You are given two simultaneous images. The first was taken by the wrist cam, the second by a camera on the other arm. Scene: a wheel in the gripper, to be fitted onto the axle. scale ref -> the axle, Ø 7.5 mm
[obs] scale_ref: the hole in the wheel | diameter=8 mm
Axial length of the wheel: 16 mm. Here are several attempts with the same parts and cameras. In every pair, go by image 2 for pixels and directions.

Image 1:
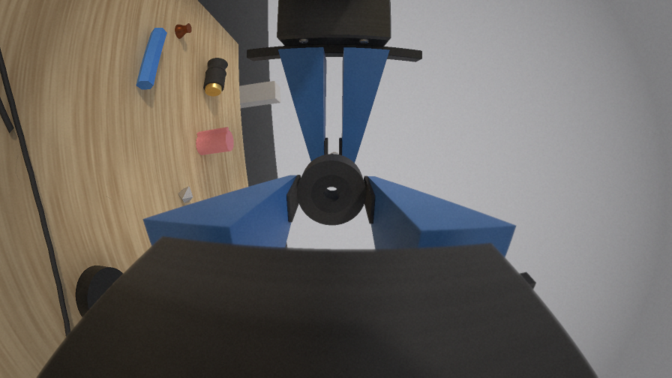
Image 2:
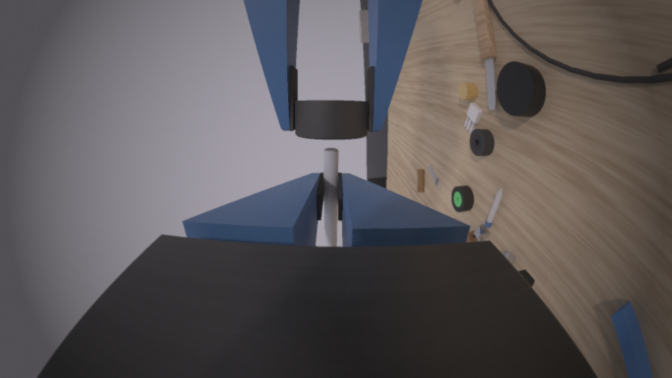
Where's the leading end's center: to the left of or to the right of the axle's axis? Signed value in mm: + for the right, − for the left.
0
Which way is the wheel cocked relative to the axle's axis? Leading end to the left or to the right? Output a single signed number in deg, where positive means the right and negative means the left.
0
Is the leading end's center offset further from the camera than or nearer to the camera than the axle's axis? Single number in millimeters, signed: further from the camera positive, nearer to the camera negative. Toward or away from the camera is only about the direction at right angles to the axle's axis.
0
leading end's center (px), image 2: [331, 134]
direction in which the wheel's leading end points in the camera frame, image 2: [-0.01, 0.94, 0.35]

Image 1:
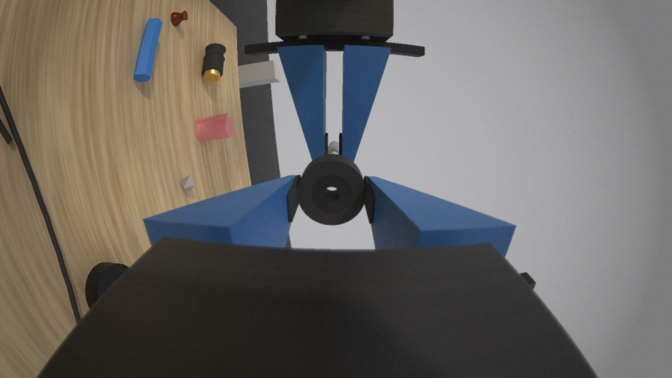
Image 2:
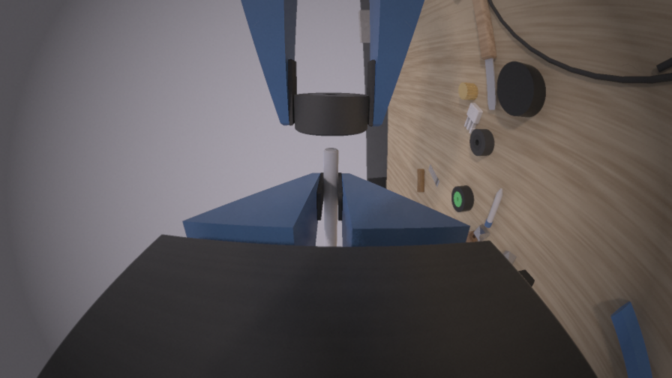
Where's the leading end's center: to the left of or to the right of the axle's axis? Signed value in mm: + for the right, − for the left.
0
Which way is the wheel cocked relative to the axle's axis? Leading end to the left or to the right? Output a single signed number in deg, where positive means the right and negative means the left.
0
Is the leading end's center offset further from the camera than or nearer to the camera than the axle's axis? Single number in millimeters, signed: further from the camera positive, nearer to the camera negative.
0
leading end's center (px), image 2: [331, 128]
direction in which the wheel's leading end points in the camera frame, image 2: [-0.01, 0.90, 0.43]
